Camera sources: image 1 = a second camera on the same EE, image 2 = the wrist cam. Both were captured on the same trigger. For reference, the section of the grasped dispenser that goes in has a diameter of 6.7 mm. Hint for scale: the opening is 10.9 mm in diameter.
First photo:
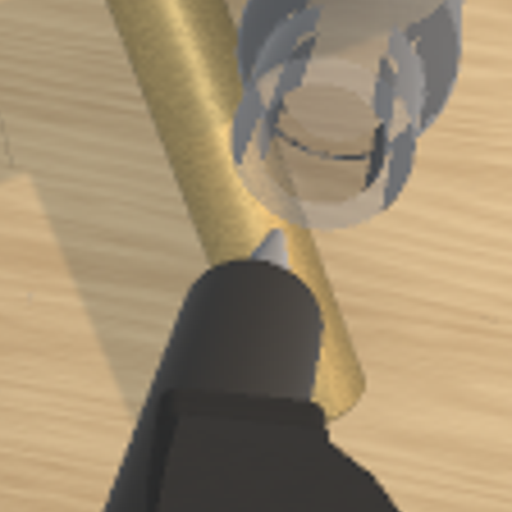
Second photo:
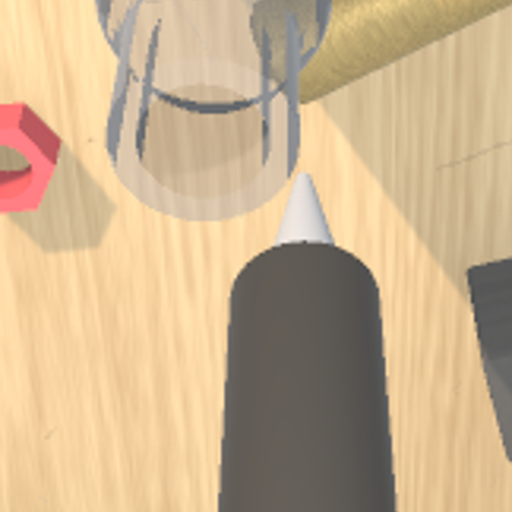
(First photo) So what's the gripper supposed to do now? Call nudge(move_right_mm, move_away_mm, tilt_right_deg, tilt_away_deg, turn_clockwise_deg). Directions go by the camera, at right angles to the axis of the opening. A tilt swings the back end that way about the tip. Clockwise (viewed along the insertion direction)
nudge(1.6, -8.3, -1, 0, 0)
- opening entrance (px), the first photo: (322, 144)
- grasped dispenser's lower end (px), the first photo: (276, 235)
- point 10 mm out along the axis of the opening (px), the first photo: (309, 190)
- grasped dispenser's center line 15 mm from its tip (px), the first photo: (254, 315)
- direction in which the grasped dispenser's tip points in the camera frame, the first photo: [0.11, -0.31, 0.95]
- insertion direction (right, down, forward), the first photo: [0.12, -0.31, 0.94]
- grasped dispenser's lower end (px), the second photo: (303, 179)
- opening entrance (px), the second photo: (203, 142)
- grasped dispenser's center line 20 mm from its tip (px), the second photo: (305, 333)
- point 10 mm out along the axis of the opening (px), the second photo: (197, 212)
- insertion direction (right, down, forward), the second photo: [-0.05, -0.50, 0.86]
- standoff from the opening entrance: 0.0022 m
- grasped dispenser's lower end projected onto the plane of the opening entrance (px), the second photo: (303, 164)
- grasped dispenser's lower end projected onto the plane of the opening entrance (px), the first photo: (279, 225)
